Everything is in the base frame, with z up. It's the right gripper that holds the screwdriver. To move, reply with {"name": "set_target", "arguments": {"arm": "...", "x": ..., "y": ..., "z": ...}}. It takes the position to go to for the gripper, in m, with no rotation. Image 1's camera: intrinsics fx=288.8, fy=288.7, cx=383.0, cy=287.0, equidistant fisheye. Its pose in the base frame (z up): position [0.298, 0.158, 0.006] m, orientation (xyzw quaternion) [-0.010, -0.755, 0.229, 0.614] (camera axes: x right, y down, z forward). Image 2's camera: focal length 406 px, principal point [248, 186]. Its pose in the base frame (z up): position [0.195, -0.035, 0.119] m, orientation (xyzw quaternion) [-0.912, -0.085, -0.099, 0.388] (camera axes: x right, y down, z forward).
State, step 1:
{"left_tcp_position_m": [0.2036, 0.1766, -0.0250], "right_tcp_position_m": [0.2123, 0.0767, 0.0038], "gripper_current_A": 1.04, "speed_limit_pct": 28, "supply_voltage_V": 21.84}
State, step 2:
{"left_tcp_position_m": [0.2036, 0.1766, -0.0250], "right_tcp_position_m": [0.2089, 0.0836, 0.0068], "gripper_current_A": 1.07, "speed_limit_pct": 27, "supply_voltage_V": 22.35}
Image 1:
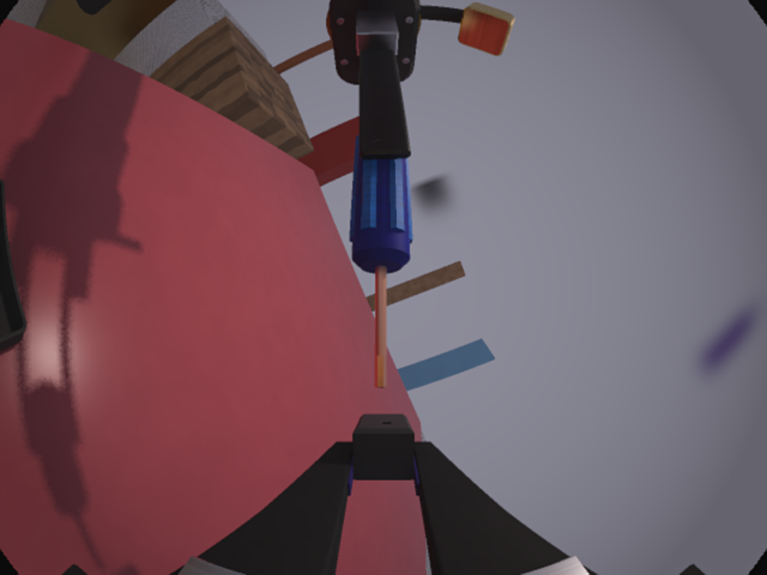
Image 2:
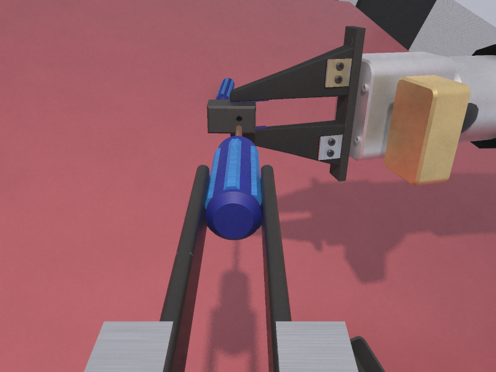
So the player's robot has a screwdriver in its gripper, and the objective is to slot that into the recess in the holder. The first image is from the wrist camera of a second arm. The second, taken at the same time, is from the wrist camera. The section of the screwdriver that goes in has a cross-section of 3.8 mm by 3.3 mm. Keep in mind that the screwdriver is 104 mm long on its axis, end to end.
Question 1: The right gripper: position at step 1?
[0.2123, 0.0767, 0.0038]
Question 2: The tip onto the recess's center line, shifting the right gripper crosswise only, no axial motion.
{"name": "set_target", "arguments": {"arm": "right", "x": 0.2084, "y": 0.0841, "z": 0.0084}}
